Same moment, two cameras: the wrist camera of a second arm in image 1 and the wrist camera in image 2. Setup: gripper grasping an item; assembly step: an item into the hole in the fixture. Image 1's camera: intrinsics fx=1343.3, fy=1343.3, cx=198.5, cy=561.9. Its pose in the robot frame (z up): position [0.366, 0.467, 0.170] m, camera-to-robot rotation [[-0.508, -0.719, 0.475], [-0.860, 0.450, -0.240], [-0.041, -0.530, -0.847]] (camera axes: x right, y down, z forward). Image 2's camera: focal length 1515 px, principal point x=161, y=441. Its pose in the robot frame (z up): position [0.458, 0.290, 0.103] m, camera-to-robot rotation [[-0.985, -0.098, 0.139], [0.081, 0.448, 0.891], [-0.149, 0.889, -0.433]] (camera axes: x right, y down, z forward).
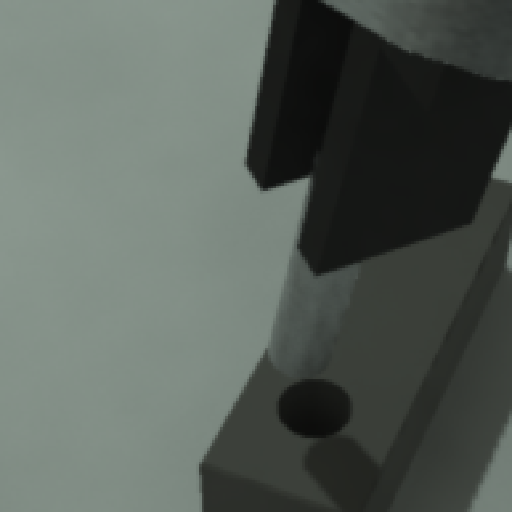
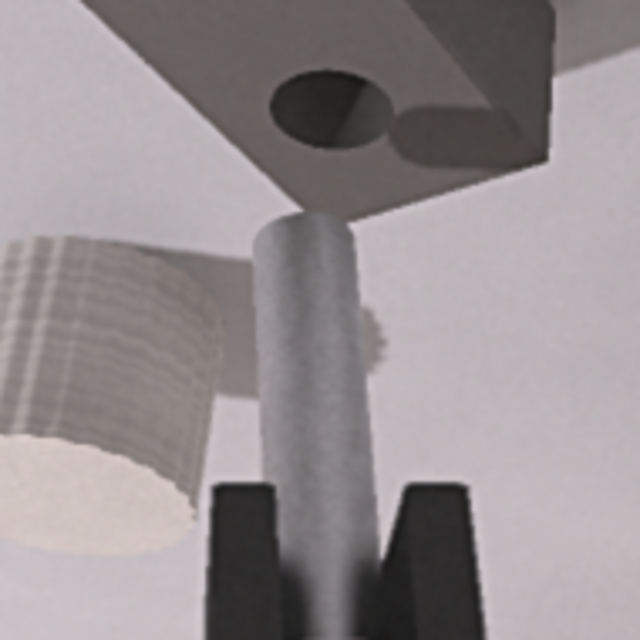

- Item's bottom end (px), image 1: x=299, y=351
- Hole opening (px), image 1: x=314, y=408
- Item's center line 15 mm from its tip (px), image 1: x=319, y=282
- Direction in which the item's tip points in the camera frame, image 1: [-0.10, 0.44, 0.89]
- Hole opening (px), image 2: x=331, y=111
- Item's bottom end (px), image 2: x=303, y=244
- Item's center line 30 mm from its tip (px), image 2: x=323, y=561
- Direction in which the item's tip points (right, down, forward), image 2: [0.00, -0.86, 0.51]
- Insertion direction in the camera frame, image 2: [0.15, -0.89, 0.43]
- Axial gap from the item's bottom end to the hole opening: 12.6 mm
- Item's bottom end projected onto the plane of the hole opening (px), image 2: x=319, y=126
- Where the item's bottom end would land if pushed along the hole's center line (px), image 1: x=297, y=410
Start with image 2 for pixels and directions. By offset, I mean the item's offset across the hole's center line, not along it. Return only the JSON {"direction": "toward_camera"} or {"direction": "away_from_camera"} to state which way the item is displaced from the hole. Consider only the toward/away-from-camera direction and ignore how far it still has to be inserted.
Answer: {"direction": "away_from_camera"}
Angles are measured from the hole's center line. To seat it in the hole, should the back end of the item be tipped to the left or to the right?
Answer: left
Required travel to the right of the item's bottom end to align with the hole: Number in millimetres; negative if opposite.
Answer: 0.9
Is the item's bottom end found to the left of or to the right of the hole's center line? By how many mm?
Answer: Left, 0.9 mm
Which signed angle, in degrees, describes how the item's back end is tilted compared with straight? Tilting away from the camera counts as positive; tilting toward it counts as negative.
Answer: -5°
